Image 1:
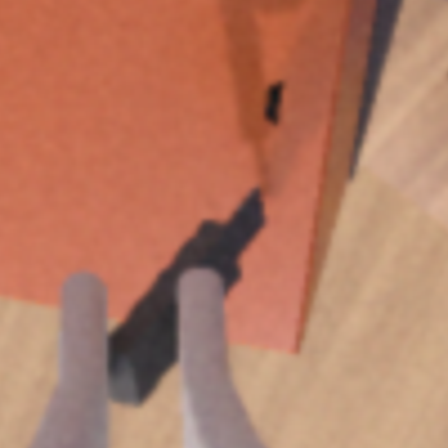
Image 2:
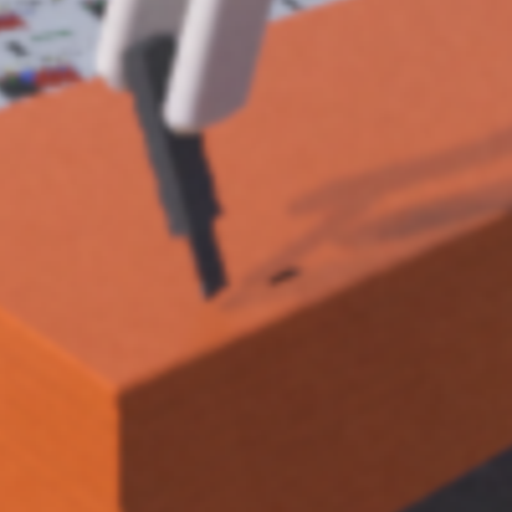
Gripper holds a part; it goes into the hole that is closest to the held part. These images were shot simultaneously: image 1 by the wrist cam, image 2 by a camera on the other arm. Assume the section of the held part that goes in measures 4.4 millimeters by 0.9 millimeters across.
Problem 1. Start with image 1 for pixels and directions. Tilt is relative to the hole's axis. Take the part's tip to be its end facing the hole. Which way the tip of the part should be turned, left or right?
It should be turned to the left.

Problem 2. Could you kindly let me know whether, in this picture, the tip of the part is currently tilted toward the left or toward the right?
The tip is tilted toward the right.

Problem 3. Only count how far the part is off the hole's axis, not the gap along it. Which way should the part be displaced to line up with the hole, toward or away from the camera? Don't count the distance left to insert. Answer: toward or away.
toward

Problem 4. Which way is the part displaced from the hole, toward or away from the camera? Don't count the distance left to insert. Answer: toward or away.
away

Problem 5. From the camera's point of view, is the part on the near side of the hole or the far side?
The far side.

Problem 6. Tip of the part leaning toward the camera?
Yes

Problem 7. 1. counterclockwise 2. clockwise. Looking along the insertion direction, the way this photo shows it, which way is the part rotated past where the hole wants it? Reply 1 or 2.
1
